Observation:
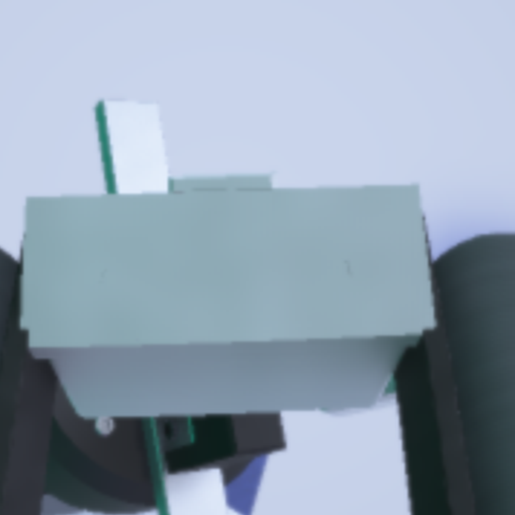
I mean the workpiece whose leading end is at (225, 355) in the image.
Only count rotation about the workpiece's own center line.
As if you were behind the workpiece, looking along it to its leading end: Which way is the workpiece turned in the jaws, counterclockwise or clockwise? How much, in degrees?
Counterclockwise, 2°
